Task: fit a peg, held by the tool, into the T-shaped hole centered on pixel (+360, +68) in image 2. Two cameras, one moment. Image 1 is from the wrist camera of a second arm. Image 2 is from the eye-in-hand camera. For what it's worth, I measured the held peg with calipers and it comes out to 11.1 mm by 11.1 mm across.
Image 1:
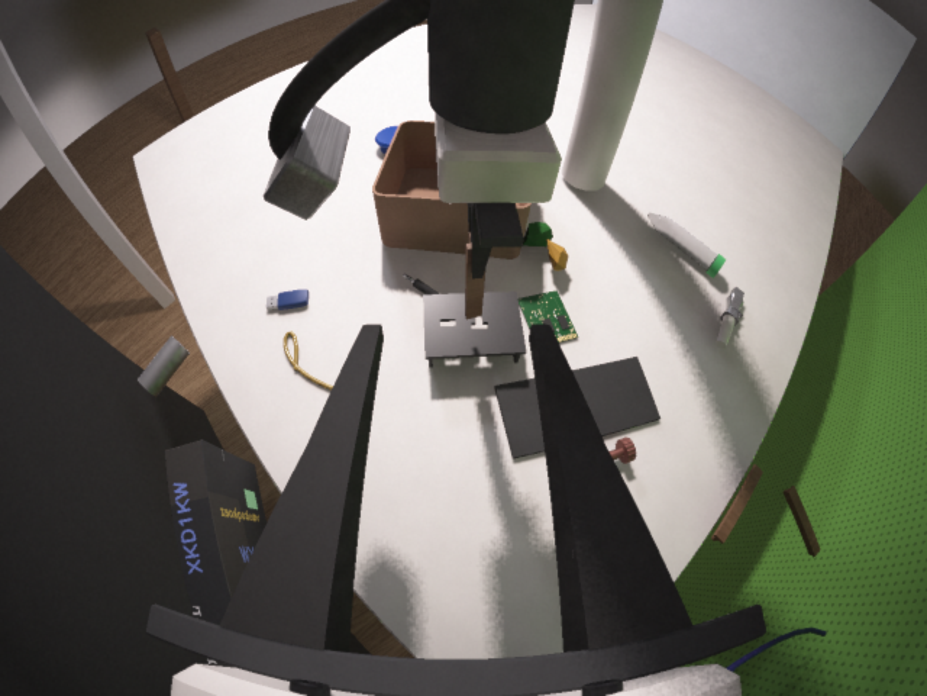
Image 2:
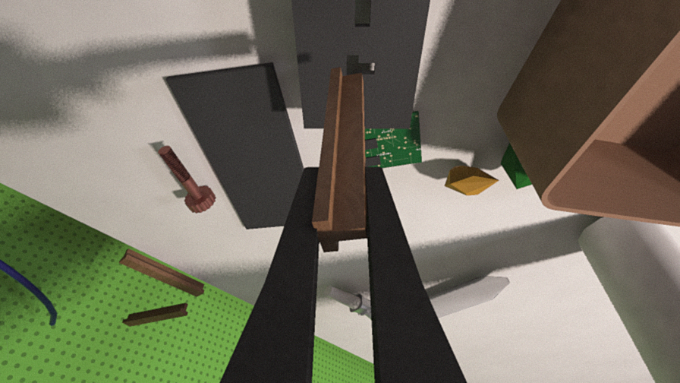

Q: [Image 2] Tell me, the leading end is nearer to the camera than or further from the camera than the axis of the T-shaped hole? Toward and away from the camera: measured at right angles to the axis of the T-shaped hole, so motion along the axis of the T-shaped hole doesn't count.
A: Nearer
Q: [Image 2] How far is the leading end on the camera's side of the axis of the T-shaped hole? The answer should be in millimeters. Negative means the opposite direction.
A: 8
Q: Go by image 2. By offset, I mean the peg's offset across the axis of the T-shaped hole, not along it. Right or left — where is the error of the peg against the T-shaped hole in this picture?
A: Left
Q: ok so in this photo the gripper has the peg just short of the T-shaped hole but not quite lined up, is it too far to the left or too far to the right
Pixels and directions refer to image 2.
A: too far to the left
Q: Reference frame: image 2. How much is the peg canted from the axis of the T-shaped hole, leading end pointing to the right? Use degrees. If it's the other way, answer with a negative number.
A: 2
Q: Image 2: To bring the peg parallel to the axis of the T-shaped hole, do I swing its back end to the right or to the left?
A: Right
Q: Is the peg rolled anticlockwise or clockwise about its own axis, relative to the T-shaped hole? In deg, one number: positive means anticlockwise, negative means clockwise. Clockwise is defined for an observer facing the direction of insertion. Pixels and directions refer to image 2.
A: 11
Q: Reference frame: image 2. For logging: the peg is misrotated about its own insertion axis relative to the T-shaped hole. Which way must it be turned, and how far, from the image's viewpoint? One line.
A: clockwise 11 degrees
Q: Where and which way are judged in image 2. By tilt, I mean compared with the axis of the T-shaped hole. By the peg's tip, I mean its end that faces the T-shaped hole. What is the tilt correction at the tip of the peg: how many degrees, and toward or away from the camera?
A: 2° toward the camera
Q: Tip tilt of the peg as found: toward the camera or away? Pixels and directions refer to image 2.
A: As found, the tip is tilted 2° away from the camera.
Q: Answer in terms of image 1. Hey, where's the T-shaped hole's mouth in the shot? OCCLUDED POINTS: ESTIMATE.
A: [479, 321]
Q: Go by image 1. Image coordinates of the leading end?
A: [471, 311]
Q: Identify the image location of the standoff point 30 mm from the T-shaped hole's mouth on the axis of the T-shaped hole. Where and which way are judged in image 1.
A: [482, 299]
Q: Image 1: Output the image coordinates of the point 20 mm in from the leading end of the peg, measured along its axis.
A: [472, 295]
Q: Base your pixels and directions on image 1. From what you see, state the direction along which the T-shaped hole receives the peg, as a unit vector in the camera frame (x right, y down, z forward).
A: [-0.02, 0.45, 0.89]
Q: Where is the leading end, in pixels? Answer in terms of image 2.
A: [348, 79]
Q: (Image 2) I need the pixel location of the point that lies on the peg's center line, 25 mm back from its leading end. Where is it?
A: [346, 114]
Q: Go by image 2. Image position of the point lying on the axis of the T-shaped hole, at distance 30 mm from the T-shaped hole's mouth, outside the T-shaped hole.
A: [363, 105]
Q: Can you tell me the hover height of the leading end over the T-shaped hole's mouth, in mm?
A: 24
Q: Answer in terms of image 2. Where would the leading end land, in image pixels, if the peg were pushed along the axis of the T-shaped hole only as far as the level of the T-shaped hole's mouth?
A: [347, 52]
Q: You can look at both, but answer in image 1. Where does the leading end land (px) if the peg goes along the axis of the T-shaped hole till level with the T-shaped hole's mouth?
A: [470, 328]
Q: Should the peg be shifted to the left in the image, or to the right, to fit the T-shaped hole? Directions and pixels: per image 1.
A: It should be shifted to the right.
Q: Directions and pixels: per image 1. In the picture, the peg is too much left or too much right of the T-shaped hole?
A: Too much left
